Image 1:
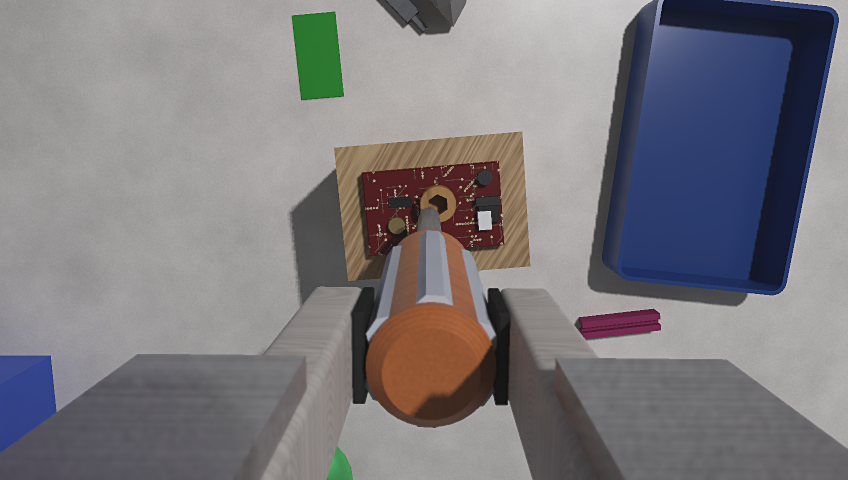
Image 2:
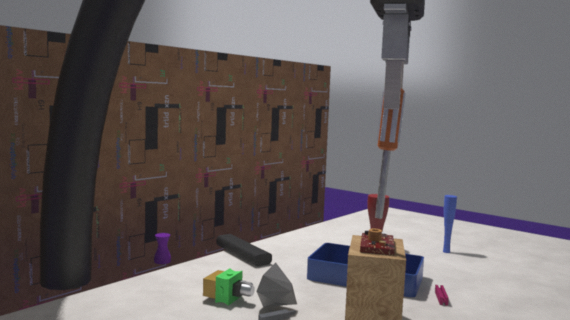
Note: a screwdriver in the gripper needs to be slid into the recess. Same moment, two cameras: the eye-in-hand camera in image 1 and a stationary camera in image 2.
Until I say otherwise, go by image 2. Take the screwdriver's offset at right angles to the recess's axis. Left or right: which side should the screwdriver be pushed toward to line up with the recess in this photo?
left
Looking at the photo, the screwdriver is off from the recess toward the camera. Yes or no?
Yes
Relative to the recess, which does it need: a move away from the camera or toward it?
away
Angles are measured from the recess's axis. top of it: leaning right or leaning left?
right
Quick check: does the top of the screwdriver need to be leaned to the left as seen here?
Yes.
